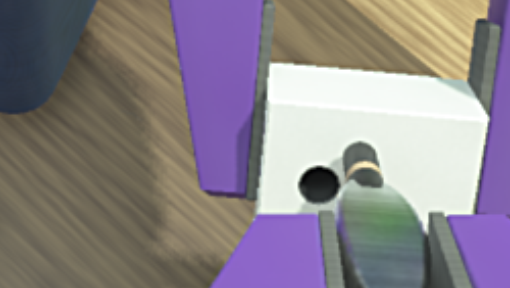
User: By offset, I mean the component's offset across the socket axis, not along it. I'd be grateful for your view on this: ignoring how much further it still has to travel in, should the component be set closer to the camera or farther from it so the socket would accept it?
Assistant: farther
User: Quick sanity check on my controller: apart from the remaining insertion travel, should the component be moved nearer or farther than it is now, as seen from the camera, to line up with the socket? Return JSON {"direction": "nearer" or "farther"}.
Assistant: {"direction": "farther"}
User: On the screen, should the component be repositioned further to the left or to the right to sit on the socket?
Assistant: It should be repositioned further to the left.
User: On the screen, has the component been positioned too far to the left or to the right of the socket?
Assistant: It has been positioned too far to the right.
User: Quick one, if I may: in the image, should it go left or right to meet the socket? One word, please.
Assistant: left
